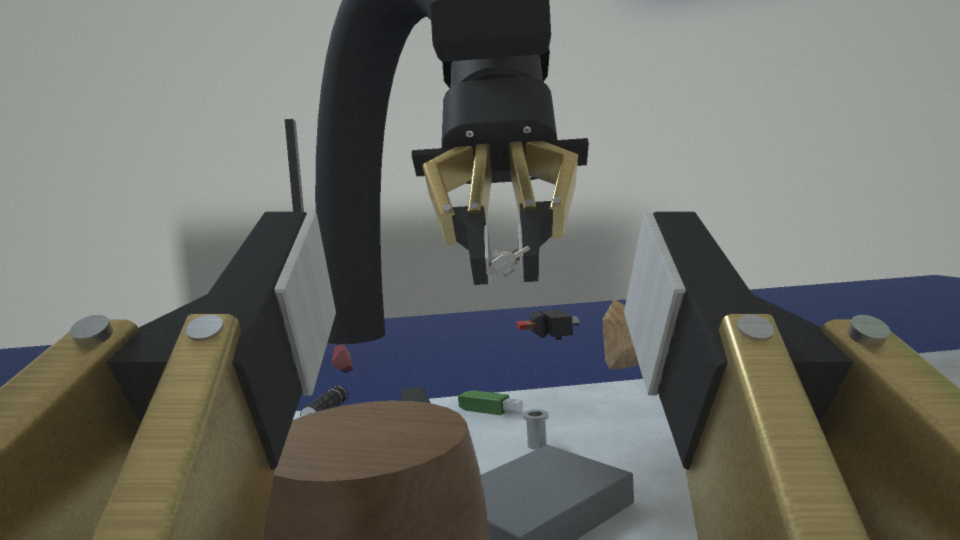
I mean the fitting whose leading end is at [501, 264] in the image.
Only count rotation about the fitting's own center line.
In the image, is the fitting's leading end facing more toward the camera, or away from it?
Toward
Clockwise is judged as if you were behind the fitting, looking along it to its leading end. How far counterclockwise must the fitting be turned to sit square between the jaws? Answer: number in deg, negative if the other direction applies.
28
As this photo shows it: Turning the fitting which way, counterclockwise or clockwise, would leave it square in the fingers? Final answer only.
Clockwise
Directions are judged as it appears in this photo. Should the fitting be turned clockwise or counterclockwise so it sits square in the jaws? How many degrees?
Clockwise, 28°
